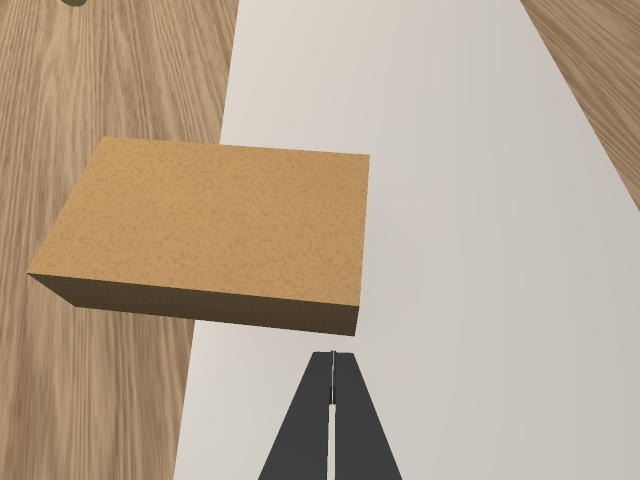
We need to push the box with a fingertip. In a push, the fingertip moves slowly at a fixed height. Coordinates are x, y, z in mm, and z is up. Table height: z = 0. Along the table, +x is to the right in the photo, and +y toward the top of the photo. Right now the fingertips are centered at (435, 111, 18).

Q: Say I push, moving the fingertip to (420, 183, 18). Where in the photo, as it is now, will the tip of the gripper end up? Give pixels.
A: (295, 192)

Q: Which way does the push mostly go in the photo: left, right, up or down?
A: up

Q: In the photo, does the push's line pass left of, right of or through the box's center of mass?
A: Right of it

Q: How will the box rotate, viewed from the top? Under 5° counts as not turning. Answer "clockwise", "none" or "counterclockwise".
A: counterclockwise

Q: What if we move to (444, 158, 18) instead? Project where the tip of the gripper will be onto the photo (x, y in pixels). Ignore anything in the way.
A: (351, 240)
